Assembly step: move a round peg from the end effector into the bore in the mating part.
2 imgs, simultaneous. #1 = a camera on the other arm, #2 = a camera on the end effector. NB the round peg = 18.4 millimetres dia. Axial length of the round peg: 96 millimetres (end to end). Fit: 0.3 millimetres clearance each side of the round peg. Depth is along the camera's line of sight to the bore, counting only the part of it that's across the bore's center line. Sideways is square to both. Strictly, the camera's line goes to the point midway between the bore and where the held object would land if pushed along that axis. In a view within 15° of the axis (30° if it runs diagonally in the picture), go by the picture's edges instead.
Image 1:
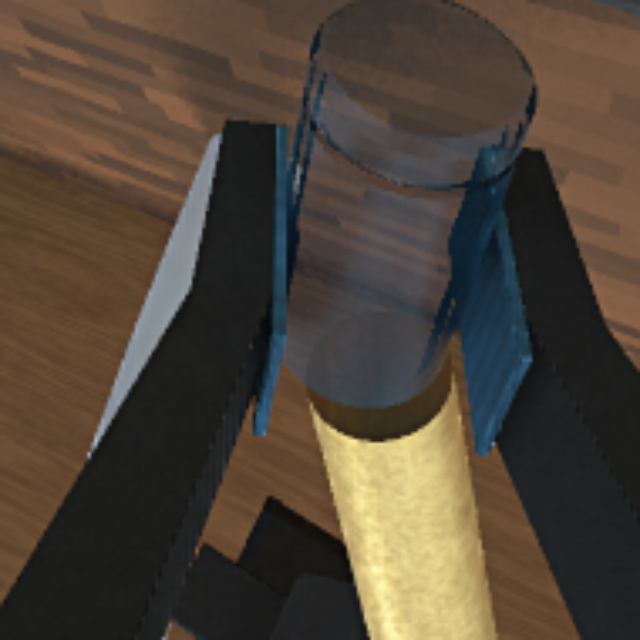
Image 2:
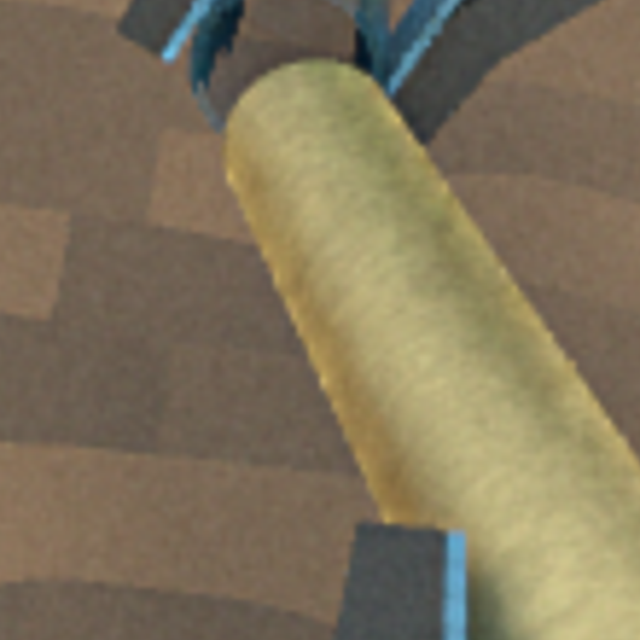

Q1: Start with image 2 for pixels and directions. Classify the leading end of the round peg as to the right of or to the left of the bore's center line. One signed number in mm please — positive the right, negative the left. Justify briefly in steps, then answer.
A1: Tip at [309, 142], bore at [286, 70]
Gap along the axis ≈ 12.6 mm
Pushed straight in, it lands at [318, 97]
Its miss has a component of 37.6 px to the right
Scale that way ≈ 9.11 px/mm
Offset = 37.6 / 9.11 = 4.1 mm
Answer: 4.1
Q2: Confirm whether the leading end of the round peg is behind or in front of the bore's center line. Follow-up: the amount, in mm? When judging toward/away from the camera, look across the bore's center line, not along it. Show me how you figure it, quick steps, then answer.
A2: Image 2: tip at [309, 142], bore at [286, 70]
Image 1: tip at [378, 372], bore at [357, 316]
Let g be the gap along the axis, d the offset away from image 2's camera, and s the offset to the right in image 2
s ≈ 4.1 mm
In image 2 it looks 6.6 mm out along the axis: 0.37 g + 0.93 d - 0.03 s = 6.6
In image 1 it looks 5.4 mm out along the axis: 0.56 g - 0.83 d + 0.05 s = 5.4
Solving: g = 12.6 mm, d = 2.2 mm
Answer: 2.2 mm behind
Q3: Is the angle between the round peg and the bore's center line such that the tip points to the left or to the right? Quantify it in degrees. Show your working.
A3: Tip at [309, 142]
50 mm back along its center line: [459, 406]
If it were straight, that would be at [258, 395]
The difference has a component of 200.7 px to the right
At about 12.65 px/mm, that's 200.7 / 12.65 = 15.9 mm
Its rear end leans asin(15.9 / 50) = 19° that way, so its tip points to the left
Answer: 19° left
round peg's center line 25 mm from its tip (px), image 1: [404, 496]
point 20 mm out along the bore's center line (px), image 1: [333, 406]
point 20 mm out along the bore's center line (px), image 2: [267, 142]
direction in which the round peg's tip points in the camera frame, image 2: [-0.29, -0.41, 0.87]
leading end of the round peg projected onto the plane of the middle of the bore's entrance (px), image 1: [395, 313]
